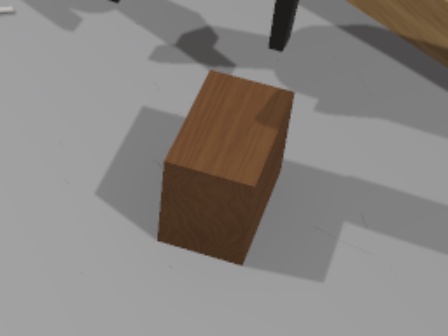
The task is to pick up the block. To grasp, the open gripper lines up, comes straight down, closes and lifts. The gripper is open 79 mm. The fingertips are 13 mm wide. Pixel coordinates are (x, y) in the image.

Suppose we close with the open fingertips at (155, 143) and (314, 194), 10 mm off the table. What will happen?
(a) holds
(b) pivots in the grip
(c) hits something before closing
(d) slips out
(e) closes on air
a
